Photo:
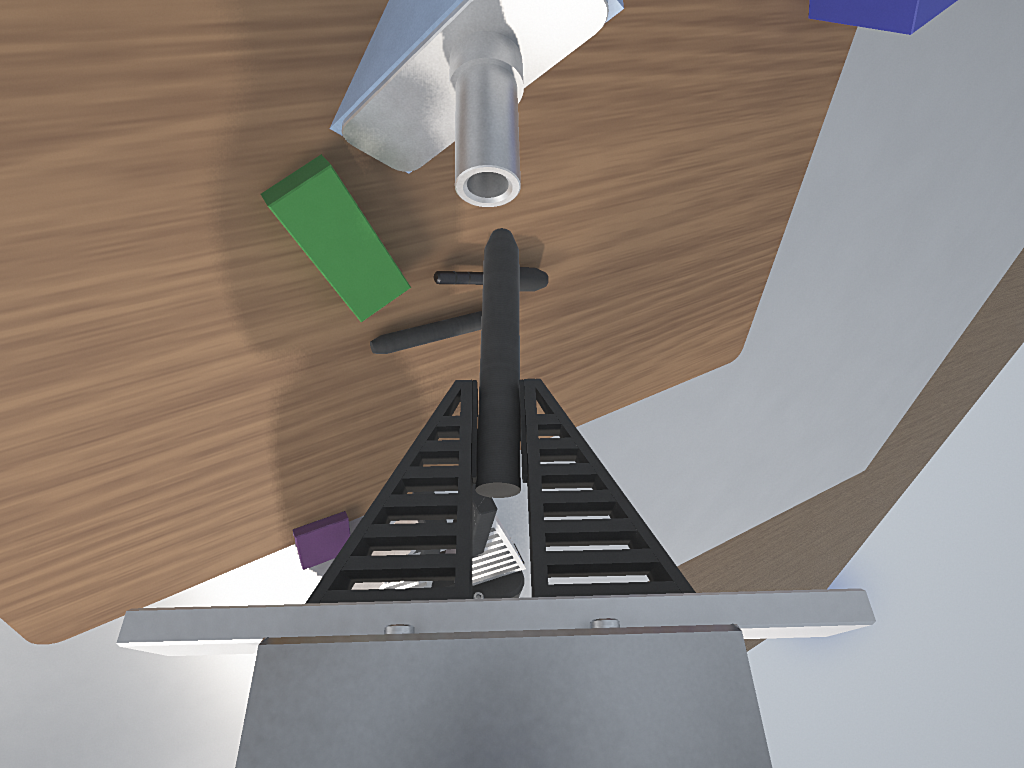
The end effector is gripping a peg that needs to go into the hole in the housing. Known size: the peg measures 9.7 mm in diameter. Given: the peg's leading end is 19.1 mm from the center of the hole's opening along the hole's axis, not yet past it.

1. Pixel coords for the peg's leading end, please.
(501, 236)

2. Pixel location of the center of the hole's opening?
(487, 188)

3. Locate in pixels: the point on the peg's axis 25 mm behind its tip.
(500, 306)

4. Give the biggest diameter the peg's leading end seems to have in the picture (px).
22

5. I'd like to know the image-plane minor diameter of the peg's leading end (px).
16

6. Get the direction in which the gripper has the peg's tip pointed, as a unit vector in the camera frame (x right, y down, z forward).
[0.00, -0.86, 0.51]

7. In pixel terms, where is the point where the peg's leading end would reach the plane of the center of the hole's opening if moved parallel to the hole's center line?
(500, 179)

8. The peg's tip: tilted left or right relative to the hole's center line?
Right

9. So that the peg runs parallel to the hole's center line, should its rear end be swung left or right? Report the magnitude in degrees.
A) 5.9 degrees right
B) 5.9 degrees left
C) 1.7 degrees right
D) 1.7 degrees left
C

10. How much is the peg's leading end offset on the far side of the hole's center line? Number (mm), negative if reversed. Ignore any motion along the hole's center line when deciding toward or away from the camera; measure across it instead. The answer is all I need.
-4.2

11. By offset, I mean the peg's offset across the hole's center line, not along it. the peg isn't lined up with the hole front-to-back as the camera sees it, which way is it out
forward, toward the camera

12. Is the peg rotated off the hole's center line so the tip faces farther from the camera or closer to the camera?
Farther

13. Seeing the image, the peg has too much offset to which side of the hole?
The right

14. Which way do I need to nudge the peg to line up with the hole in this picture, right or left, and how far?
Left, 3.8 mm

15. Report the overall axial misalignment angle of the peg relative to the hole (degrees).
13.2
